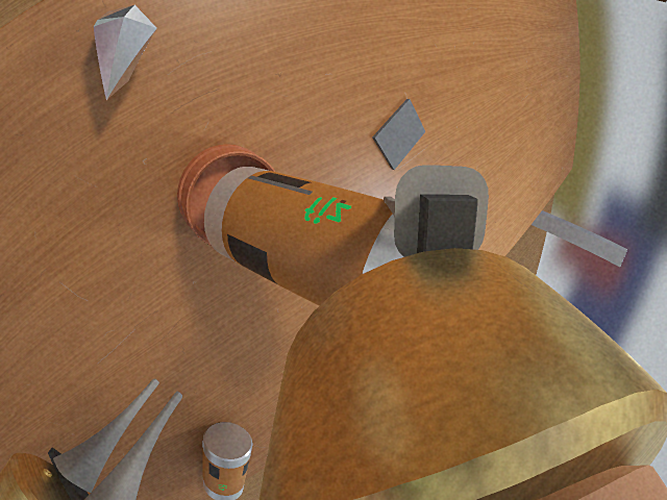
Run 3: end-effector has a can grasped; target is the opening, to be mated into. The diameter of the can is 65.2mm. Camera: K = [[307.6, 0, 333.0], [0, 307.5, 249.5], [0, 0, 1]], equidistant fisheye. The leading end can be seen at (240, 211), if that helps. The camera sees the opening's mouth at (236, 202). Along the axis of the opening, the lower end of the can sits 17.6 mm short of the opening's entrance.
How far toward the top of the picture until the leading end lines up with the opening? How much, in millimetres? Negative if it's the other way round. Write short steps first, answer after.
Leading end at (240, 211), opening at (236, 202)
Gap along the axis ≈ 17.6 mm
Pushed straight in, it lands at (233, 204)
Its miss has a component of 1.6 px toward the bottom of the picture
Scale that way ≈ 1.25 px/mm
Offset = 1.6 / 1.25 = 1.3 mm
=> 1.3

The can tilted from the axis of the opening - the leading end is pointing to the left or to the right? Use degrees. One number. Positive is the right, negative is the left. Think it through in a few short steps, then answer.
Leading end at (240, 211)
50 mm back along its center line: (293, 231)
If it were straight, that would be at (270, 237)
The difference has a component of 26.6 px to the right
At about 1.57 px/mm, that's 26.6 / 1.57 = 16.9 mm
Its back end leans asin(16.9 / 50) = 20° that way, so its leading end points to the left
=> -20

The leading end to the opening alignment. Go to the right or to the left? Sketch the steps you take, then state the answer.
Leading end at (240, 211), opening at (236, 202)
Gap along the axis ≈ 17.6 mm
Pushed straight in, it lands at (233, 204)
Its miss has a component of 3.7 px to the left
Scale that way ≈ 1.27 px/mm
Offset = 3.7 / 1.27 = 2.9 mm
=> Right

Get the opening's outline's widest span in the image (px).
94 px

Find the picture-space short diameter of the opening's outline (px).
83 px

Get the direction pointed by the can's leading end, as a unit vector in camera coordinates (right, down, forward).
[-0.82, -0.32, 0.47]

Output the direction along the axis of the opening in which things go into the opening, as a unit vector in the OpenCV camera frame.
[-0.58, -0.40, 0.71]

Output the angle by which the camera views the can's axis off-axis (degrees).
43 deg
